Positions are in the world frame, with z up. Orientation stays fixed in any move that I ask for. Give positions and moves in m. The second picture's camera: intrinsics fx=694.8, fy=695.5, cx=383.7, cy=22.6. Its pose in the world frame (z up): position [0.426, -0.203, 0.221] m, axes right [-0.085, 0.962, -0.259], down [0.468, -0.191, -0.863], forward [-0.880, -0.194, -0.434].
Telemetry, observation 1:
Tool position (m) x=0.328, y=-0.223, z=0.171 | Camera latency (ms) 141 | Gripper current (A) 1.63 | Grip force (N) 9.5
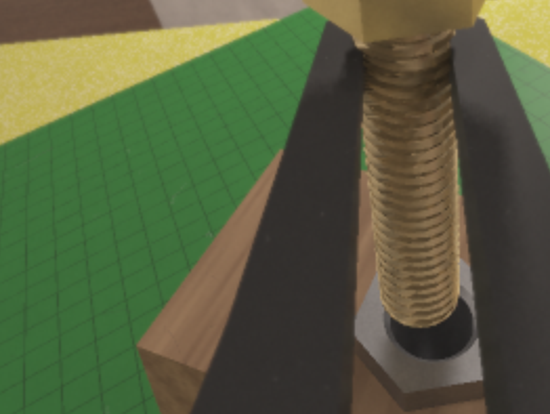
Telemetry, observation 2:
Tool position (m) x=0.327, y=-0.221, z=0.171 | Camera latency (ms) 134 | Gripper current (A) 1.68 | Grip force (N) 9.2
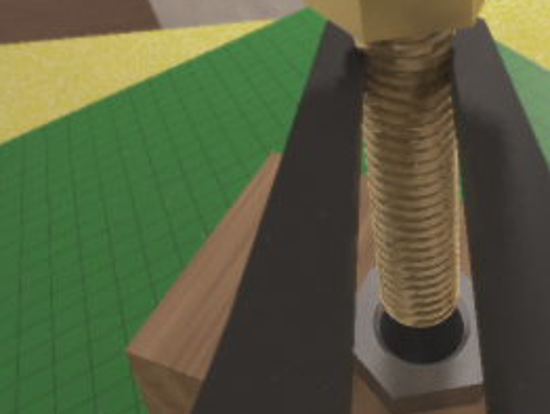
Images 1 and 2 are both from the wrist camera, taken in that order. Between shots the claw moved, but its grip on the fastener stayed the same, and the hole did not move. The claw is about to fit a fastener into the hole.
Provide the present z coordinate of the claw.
0.171 m
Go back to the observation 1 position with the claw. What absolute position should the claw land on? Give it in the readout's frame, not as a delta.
x=0.328, y=-0.223, z=0.171
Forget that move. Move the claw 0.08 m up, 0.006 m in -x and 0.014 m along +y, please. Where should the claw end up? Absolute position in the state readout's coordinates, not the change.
x=0.321, y=-0.207, z=0.251
